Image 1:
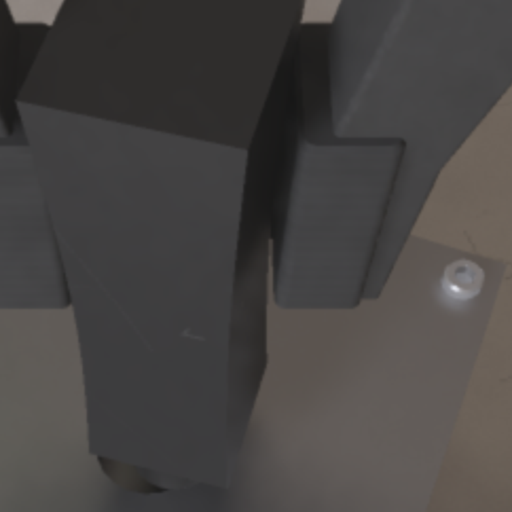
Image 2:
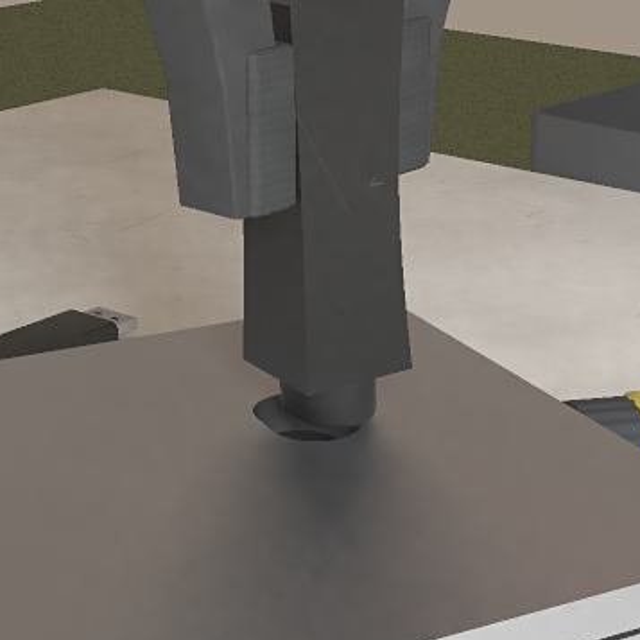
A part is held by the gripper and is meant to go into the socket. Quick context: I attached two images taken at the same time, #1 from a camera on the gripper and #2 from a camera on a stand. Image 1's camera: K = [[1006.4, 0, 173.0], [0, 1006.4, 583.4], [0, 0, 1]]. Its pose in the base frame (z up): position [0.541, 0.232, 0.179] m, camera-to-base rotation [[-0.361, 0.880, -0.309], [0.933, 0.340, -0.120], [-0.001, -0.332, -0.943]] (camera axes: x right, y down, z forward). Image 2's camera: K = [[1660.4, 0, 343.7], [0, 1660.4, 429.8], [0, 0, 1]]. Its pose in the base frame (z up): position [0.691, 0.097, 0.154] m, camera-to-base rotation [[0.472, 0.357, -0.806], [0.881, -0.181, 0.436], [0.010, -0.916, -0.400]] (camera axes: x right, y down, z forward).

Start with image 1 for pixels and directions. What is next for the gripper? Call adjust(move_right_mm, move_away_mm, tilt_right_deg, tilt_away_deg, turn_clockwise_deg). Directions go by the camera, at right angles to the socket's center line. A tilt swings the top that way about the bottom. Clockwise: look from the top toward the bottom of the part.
adjust(-3.5, 1.4, 1, -2, 4)
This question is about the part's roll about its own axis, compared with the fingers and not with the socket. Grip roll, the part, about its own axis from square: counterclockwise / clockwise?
Clockwise
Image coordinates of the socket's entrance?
(155, 430)
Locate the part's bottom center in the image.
(180, 436)
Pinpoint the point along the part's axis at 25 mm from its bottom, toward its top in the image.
(176, 328)
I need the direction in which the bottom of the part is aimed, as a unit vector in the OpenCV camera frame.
[0.02, 0.37, 0.93]
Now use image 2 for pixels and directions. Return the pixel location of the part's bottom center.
(328, 408)
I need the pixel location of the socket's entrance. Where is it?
(306, 416)
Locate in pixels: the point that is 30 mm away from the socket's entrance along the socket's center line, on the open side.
(307, 230)
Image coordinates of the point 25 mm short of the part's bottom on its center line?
(322, 255)
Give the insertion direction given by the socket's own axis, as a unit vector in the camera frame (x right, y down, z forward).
[-0.01, 0.92, 0.40]
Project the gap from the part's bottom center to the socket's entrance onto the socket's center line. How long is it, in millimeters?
0.5 mm
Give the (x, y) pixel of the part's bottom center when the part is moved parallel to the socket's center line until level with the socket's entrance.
(328, 411)
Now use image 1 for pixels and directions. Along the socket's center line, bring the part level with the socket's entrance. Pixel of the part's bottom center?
(180, 438)
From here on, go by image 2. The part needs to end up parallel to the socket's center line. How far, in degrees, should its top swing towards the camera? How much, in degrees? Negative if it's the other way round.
0.5
